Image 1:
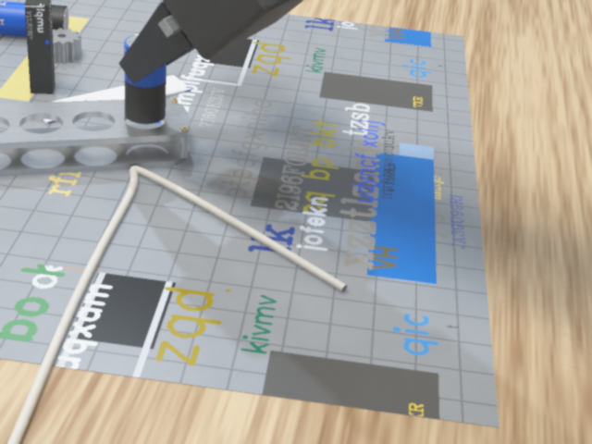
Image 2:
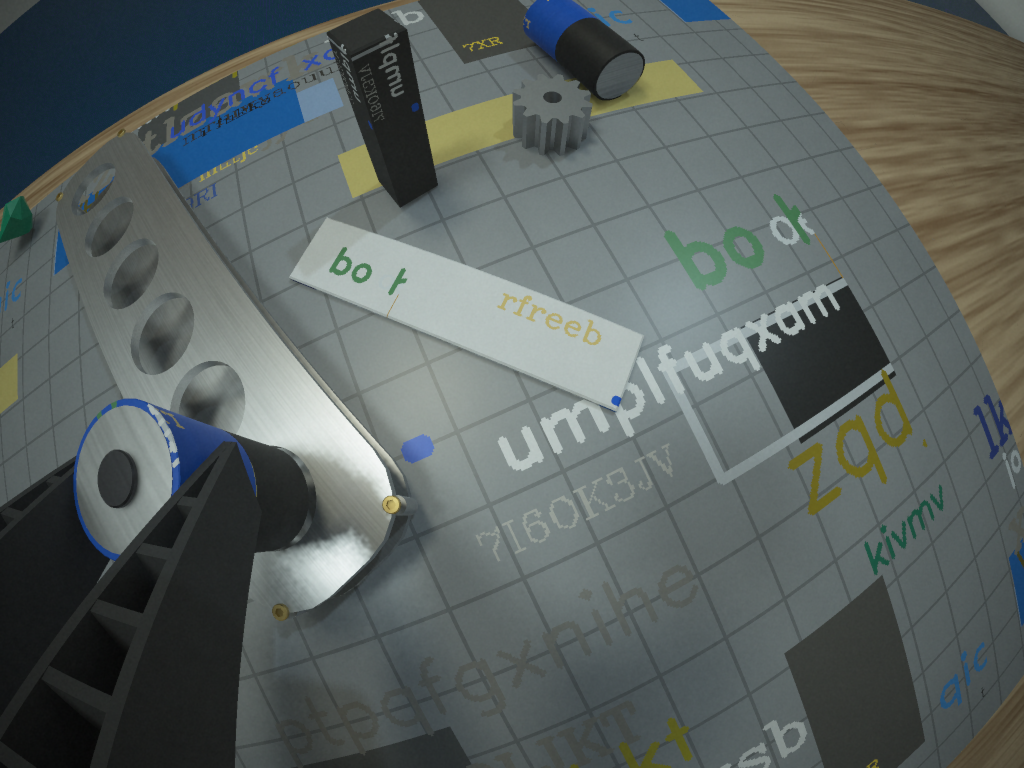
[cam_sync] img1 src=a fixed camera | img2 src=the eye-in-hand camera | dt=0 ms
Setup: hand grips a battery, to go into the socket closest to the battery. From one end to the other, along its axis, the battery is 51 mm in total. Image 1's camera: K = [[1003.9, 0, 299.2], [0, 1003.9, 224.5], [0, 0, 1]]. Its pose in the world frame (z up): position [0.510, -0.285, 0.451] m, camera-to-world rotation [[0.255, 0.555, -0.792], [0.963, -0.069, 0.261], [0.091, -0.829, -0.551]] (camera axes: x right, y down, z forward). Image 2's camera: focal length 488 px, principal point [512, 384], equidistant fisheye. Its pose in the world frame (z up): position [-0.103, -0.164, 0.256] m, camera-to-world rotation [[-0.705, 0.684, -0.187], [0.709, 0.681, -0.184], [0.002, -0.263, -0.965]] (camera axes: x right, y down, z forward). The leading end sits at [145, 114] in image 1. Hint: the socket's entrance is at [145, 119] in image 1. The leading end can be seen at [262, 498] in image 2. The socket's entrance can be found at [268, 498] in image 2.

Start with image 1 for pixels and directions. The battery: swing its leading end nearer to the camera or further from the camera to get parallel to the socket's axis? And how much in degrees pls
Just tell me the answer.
0°

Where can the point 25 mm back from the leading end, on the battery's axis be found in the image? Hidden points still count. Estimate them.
[145, 79]

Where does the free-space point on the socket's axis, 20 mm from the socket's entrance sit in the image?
[145, 90]

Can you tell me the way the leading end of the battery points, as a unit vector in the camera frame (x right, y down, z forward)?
[-0.09, 0.83, 0.55]

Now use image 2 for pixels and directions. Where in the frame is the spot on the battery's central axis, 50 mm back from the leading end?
[119, 479]

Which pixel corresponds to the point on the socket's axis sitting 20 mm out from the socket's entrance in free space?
[226, 493]

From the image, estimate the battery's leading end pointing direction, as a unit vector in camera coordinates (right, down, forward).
[0.00, 0.26, 0.97]

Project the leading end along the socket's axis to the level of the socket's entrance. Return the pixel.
[268, 498]

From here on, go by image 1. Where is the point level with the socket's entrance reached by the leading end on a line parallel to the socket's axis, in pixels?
[145, 119]
